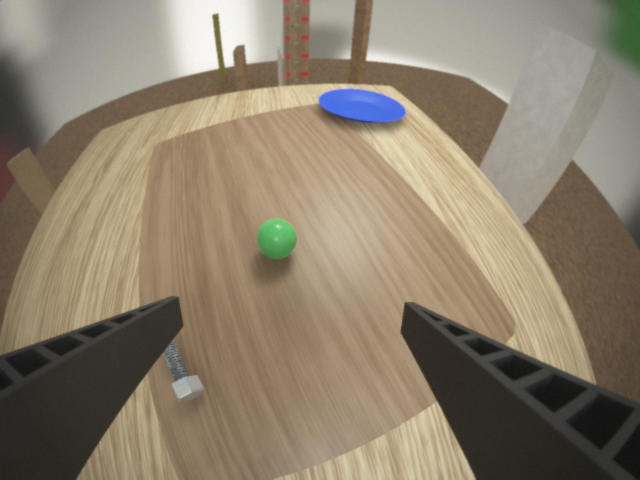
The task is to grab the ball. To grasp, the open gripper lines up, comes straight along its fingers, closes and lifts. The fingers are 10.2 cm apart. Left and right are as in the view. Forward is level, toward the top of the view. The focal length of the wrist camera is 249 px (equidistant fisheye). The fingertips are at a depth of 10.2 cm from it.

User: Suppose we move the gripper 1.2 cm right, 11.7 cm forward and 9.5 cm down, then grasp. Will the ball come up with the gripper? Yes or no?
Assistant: No
